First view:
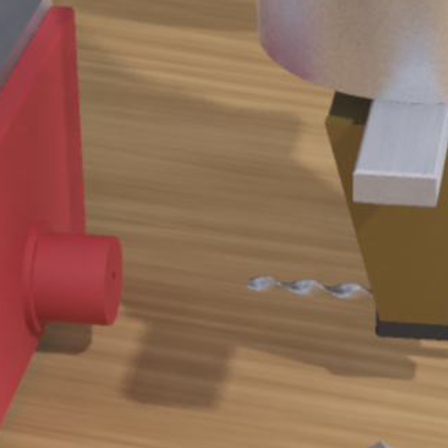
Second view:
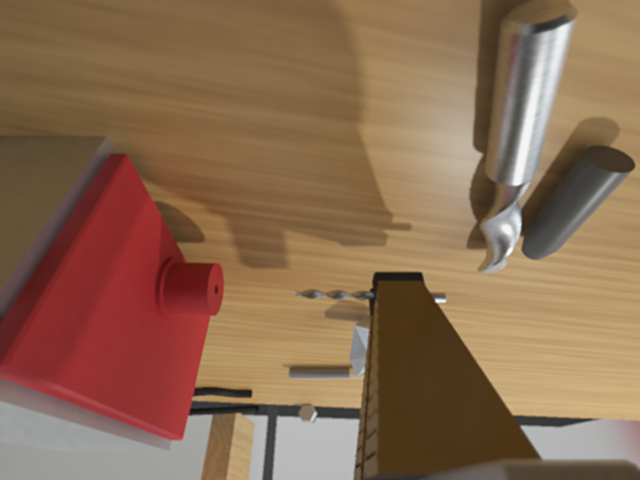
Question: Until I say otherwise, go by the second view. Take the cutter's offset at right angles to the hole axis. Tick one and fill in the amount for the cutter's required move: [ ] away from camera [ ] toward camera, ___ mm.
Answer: Away from camera, 0.7 mm
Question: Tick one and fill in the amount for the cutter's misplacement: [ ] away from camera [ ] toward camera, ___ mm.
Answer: Toward camera, 0.7 mm
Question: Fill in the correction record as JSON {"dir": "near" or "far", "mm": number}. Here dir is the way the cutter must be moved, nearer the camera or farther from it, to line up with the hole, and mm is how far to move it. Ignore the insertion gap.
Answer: {"dir": "far", "mm": 0.7}
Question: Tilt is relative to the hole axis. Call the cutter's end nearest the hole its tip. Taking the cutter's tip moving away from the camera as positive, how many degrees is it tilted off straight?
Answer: -2°
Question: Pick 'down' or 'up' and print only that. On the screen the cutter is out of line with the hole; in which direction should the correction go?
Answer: up
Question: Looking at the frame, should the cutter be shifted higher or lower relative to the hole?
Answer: Higher
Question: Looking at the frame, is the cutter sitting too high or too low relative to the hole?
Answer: Too low
